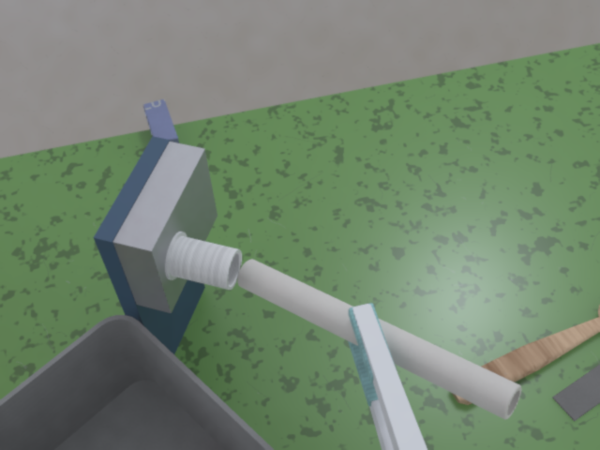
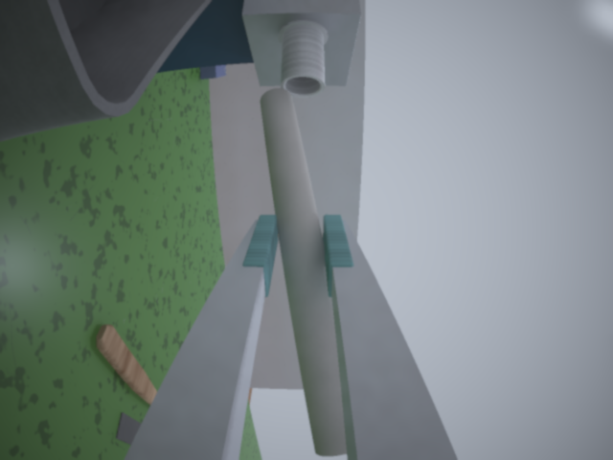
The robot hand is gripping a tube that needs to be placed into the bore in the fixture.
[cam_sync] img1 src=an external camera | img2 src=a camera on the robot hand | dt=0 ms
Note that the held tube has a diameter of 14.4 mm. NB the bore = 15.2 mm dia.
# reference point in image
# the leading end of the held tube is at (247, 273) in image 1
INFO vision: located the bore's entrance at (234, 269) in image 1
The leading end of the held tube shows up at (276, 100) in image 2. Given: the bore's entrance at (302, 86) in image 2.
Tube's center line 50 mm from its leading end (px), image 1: (332, 315)
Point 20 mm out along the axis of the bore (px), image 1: (275, 279)
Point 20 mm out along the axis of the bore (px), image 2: (302, 128)
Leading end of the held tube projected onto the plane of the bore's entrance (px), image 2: (276, 95)
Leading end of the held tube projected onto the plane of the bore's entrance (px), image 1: (242, 272)
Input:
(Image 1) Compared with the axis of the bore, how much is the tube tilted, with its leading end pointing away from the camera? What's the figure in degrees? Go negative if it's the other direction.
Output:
18
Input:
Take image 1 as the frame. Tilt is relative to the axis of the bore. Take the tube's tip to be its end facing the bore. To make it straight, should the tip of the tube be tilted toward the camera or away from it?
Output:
The tip should be tilted 18° toward the camera.
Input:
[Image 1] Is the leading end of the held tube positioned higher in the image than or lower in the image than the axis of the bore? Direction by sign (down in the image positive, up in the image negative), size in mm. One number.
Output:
0.3
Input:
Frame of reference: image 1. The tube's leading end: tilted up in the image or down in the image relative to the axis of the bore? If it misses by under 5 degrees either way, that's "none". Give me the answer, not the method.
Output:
Up
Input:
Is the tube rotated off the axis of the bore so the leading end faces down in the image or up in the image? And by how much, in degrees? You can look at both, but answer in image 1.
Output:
Up, 10 degrees
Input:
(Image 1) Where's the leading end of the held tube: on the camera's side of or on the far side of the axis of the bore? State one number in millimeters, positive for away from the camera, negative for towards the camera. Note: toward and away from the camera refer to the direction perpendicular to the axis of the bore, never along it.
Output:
13.7
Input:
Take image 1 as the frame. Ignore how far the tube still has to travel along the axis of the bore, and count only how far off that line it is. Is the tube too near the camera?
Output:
No
